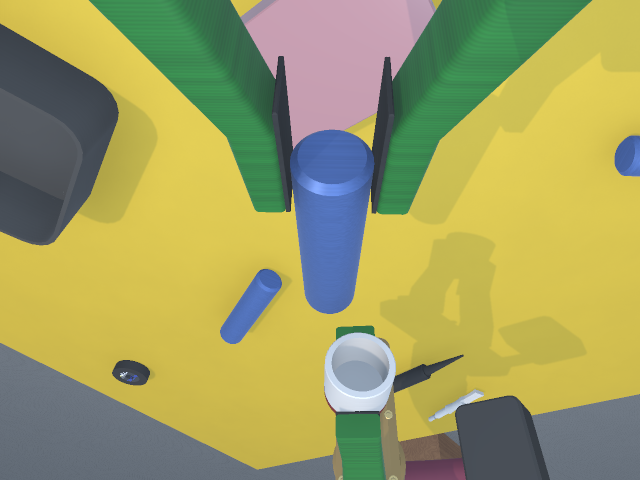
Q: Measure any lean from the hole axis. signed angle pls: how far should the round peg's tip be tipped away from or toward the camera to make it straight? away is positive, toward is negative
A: -13°

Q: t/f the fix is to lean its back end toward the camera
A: false

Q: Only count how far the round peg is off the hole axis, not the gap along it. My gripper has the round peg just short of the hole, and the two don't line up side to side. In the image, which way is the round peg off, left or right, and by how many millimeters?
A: Left, 15 mm

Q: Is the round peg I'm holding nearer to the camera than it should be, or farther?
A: It's farther than it should be.
